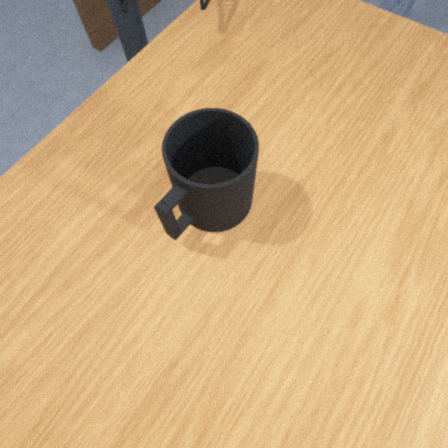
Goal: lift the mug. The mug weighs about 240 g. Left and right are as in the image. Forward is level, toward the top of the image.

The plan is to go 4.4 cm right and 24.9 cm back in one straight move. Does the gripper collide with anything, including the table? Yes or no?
Yes
